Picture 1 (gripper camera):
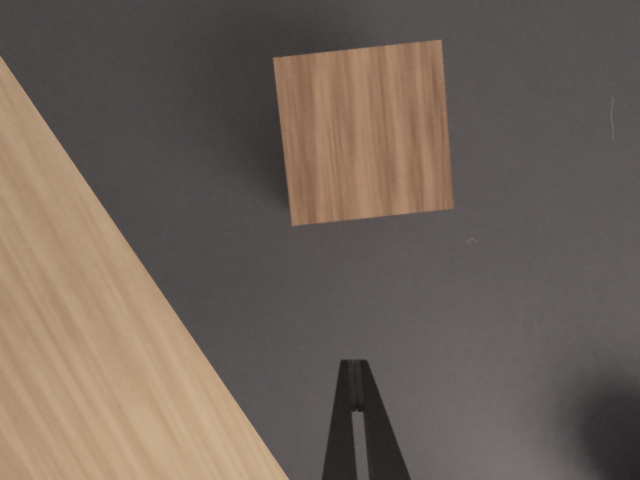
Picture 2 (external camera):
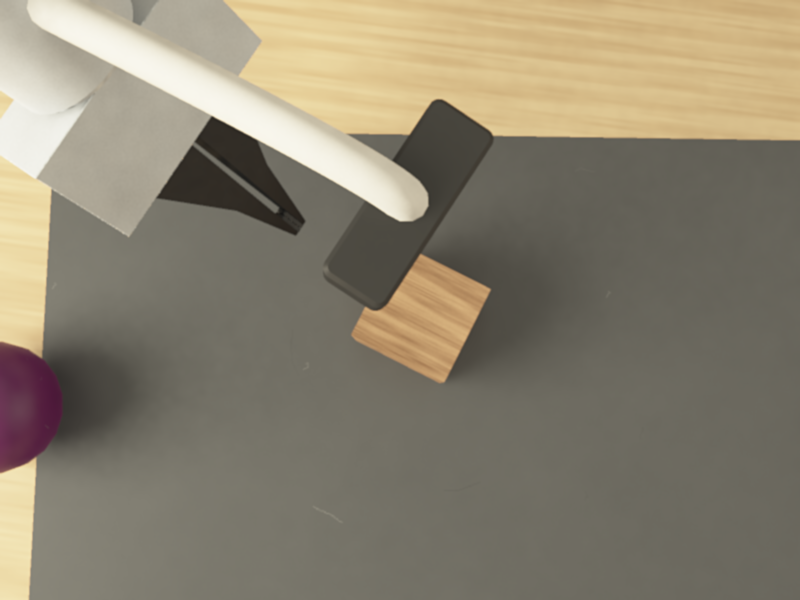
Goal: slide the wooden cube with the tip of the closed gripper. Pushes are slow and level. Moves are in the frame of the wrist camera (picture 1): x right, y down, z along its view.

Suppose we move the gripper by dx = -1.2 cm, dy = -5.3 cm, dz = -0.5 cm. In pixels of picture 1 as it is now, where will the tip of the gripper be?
(314, 197)

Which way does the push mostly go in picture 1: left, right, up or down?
up

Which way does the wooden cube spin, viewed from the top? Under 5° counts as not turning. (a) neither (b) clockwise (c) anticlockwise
b

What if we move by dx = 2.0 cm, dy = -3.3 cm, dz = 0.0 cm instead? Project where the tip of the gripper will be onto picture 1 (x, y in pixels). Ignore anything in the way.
(414, 260)
